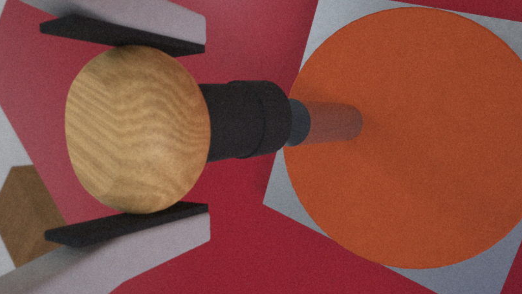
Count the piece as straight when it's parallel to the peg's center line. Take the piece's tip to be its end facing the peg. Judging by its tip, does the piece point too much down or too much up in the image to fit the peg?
up
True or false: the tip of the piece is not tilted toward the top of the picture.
False
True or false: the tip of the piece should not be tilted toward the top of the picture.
True
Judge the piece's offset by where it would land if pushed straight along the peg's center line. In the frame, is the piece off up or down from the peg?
up
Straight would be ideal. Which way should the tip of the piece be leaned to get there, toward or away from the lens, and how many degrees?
Away from the lens, 10°
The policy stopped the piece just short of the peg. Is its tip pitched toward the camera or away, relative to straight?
Its tip is pitched toward the camera.
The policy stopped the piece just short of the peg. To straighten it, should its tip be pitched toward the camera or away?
Its tip should be pitched away from the camera.
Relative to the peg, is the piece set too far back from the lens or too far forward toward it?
Too far back from the lens, 1.6 mm.
